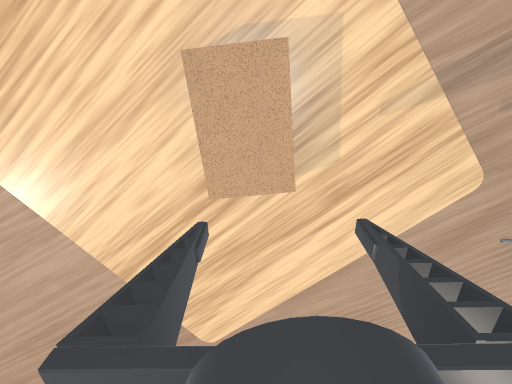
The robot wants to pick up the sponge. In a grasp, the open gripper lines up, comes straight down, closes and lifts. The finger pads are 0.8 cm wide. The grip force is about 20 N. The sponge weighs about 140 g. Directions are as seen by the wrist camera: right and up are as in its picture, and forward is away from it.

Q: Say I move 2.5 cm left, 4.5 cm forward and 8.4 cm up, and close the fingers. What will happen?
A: It's held firmly, and lifts cleanly.

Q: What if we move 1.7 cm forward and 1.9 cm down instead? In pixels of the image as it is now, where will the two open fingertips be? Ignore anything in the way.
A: [213, 256] and [343, 254]

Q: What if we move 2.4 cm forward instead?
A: [215, 222] and [339, 220]

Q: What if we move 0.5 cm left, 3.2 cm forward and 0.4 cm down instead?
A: [209, 227] and [328, 225]

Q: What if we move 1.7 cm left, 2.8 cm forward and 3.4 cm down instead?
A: [190, 276] and [311, 274]

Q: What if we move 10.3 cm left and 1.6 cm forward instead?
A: [34, 224] and [163, 222]

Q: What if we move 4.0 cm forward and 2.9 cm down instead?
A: [220, 262] and [332, 261]

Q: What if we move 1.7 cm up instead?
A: [208, 195] and [355, 191]

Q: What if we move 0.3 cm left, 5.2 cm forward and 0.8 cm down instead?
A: [217, 229] and [322, 227]
